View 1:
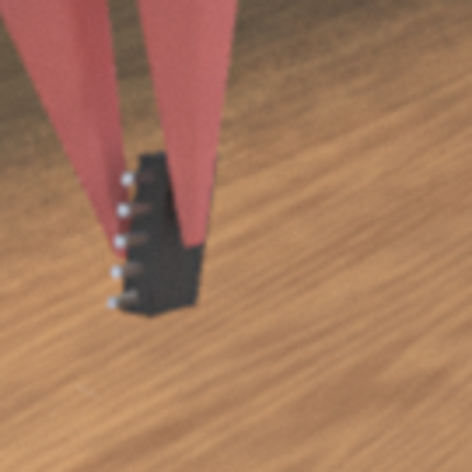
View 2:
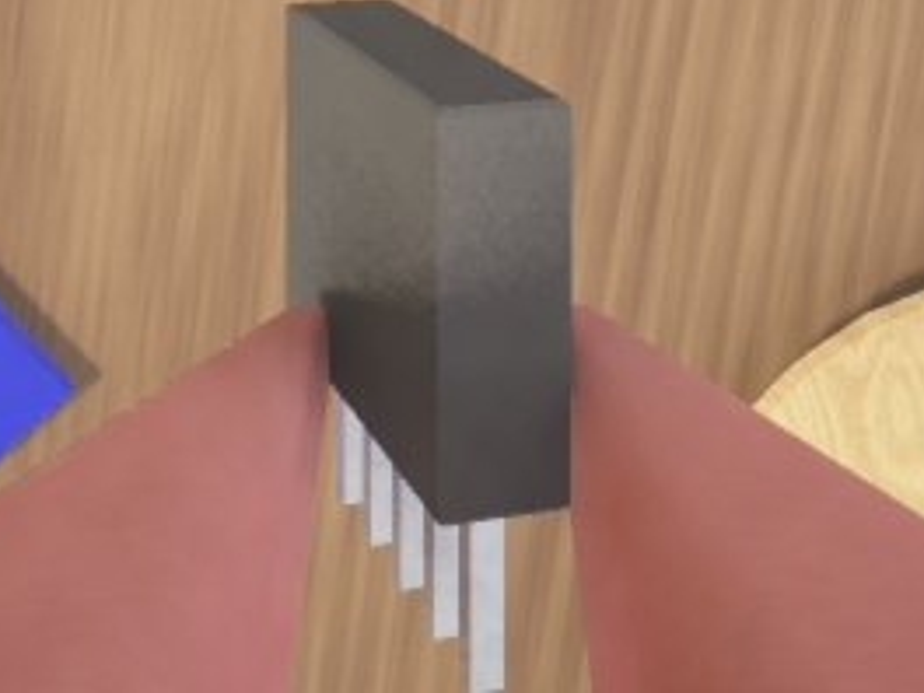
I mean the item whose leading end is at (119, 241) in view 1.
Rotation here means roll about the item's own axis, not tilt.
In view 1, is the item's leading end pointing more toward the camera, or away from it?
toward
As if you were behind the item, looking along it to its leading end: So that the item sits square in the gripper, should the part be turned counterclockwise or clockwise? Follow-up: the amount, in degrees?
18° clockwise
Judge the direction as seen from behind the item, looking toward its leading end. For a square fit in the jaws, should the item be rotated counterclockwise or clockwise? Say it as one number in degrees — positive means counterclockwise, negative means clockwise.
-18
